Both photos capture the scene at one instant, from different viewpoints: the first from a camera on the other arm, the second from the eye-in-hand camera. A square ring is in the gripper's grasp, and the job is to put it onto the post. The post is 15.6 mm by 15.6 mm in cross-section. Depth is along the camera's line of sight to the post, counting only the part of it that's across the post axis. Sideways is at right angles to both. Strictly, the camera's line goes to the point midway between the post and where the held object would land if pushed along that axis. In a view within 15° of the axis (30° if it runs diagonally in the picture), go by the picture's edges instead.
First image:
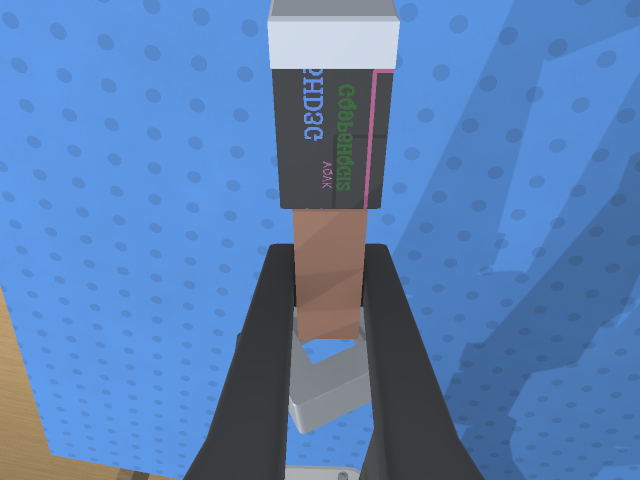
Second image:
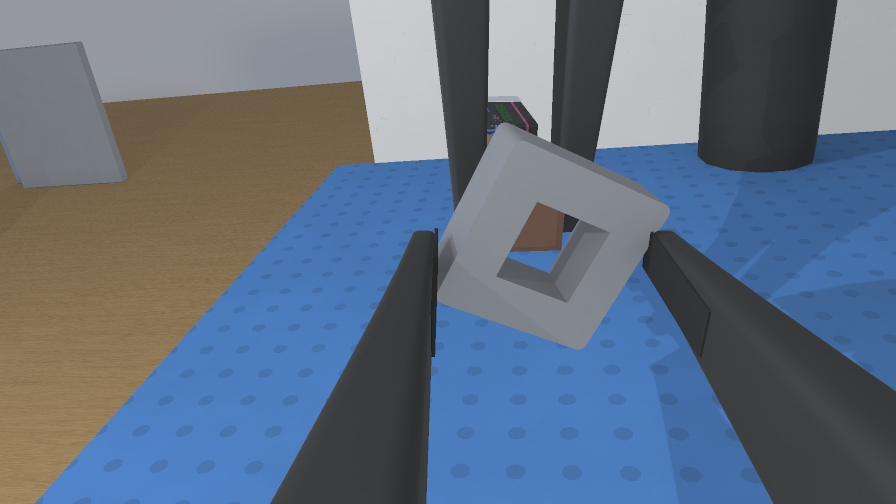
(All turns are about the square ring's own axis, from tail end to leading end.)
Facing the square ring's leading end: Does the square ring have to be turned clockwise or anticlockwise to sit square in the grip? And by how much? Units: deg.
Clockwise, 26°
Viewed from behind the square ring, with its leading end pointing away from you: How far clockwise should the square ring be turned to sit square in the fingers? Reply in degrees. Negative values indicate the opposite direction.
-26
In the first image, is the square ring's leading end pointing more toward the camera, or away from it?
Toward
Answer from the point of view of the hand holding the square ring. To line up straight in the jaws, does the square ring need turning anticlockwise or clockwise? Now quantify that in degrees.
Anticlockwise, 26°
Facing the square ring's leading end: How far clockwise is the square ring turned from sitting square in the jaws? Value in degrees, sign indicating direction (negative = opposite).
-26
